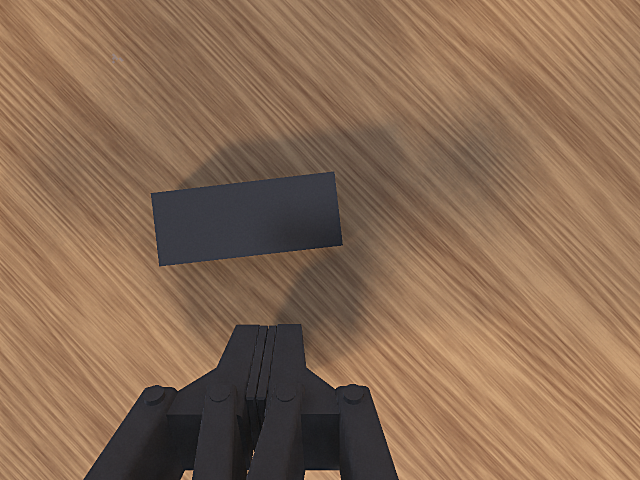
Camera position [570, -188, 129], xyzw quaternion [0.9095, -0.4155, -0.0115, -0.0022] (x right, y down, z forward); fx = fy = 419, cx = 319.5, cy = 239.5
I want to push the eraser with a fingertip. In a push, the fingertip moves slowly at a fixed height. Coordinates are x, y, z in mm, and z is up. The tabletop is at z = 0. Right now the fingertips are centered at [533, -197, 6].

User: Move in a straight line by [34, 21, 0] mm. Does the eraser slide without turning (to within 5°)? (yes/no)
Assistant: no
